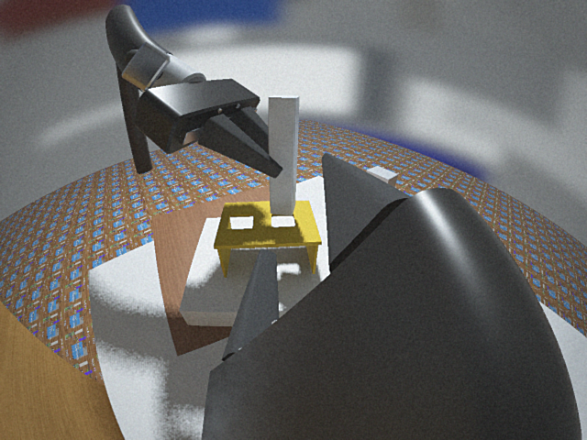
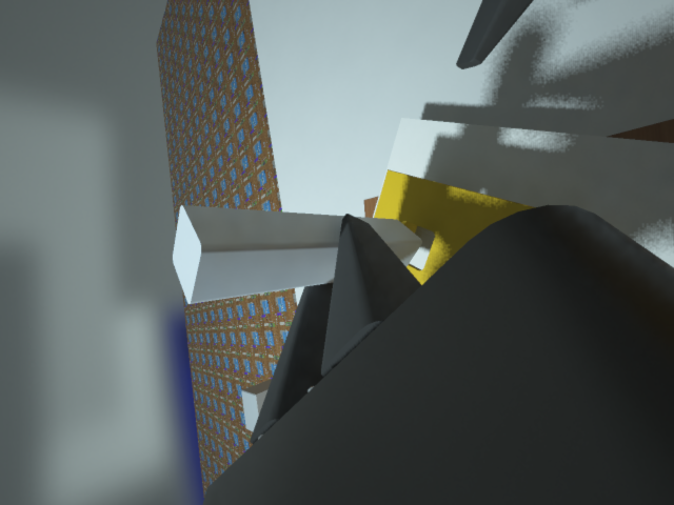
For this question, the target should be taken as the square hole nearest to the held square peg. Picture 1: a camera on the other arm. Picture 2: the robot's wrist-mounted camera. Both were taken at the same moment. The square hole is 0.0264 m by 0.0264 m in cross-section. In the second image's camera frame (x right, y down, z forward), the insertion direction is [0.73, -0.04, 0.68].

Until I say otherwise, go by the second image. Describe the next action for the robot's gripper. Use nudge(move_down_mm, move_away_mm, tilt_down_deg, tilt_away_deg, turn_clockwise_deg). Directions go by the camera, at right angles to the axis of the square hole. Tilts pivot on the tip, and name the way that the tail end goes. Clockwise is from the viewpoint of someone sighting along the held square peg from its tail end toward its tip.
nudge(0.2, 0.1, 0, 0, -15)

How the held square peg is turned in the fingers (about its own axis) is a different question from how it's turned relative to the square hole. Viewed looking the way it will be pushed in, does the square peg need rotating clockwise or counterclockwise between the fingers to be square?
clockwise
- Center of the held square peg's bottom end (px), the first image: (283, 208)
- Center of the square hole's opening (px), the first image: (283, 219)
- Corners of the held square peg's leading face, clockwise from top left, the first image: (274, 201), (295, 204), (292, 216), (269, 213)
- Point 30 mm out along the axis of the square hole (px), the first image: (283, 196)
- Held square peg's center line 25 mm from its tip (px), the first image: (283, 188)
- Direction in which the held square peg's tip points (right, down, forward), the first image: [-0.03, 0.82, 0.57]
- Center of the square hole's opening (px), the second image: (411, 245)
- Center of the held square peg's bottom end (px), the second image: (398, 245)
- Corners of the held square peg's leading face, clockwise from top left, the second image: (394, 217), (423, 241), (402, 273), (376, 249)
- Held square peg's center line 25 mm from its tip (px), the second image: (371, 246)
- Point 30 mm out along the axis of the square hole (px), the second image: (382, 246)
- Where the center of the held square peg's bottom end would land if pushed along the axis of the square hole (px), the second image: (411, 244)
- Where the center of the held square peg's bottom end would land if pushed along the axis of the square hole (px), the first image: (283, 219)
